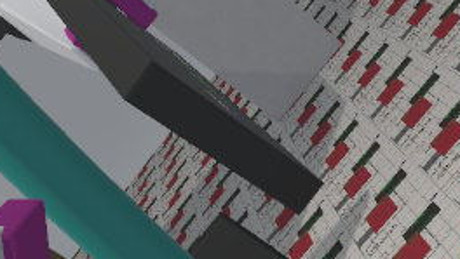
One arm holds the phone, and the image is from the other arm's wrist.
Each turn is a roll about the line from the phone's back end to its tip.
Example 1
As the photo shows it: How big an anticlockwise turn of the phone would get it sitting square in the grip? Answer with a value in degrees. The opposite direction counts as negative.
-5

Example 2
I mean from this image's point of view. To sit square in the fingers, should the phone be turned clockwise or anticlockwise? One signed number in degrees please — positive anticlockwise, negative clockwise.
-5

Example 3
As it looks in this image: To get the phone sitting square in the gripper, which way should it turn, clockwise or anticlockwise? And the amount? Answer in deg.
5 degrees clockwise

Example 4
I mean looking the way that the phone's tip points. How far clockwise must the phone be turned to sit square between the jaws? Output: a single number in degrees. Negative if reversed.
-5
